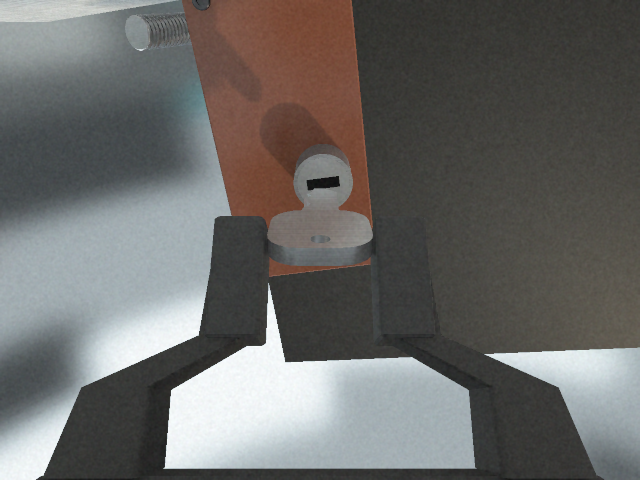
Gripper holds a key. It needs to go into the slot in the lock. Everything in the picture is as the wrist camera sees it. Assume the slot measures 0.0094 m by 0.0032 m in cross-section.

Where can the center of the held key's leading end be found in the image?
[319, 193]
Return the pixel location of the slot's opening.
[323, 183]
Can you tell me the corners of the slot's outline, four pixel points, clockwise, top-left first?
[306, 180], [338, 175], [340, 186], [307, 190]
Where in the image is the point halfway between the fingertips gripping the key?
[319, 227]
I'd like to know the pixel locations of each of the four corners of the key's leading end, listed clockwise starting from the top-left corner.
[314, 188], [324, 188], [324, 198], [314, 198]
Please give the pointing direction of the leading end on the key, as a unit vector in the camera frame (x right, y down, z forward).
[-0.01, -0.39, 0.92]
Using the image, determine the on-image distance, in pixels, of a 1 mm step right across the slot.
3.5
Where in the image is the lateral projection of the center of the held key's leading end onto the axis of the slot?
[323, 194]
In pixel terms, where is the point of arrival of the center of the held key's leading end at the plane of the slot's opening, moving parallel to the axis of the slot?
[319, 182]
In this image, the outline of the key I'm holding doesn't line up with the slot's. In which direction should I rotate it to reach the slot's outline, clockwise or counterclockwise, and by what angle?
Counterclockwise, 8°.
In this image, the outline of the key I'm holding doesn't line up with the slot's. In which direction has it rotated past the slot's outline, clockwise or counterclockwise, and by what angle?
Clockwise, 8°.
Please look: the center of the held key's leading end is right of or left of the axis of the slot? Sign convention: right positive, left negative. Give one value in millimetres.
-1.2
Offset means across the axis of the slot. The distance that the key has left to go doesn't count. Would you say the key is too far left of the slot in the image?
Yes
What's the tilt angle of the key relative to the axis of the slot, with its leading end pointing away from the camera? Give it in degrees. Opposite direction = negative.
+1
